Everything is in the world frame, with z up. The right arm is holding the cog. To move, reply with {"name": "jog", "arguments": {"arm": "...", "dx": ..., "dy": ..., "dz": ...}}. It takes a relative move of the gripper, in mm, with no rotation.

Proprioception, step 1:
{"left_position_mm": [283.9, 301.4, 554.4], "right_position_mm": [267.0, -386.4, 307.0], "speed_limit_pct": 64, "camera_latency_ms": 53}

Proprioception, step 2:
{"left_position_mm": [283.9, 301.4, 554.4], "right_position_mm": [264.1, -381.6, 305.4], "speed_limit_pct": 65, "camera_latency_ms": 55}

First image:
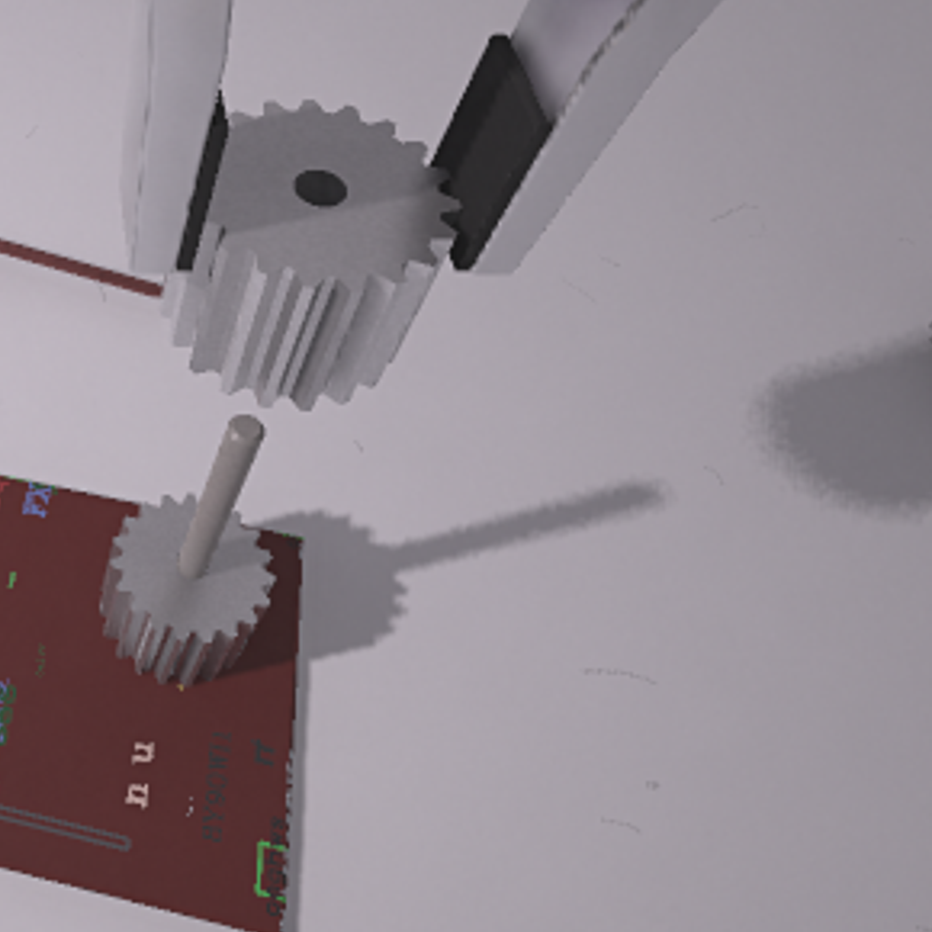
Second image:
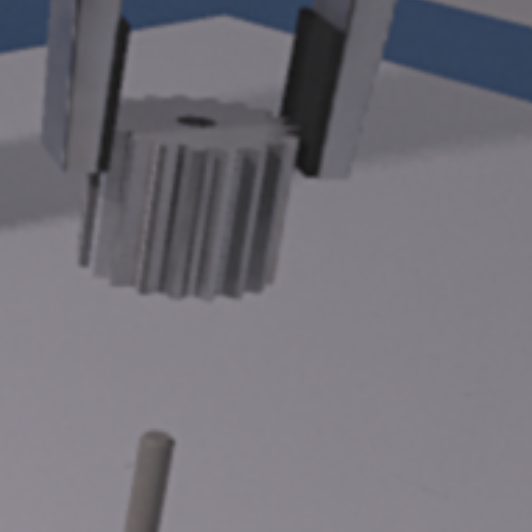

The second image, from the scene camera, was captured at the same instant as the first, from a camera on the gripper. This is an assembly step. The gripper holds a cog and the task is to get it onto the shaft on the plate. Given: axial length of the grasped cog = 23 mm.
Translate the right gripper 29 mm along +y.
{"name": "jog", "arguments": {"arm": "right", "dx": 0.0, "dy": 29.0, "dz": 0.0}}
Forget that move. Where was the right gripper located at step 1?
[267.0, -386.4, 307.0]
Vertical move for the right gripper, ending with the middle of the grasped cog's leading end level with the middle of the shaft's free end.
{"name": "jog", "arguments": {"arm": "right", "dx": 0.0, "dy": 0.0, "dz": -28.6}}
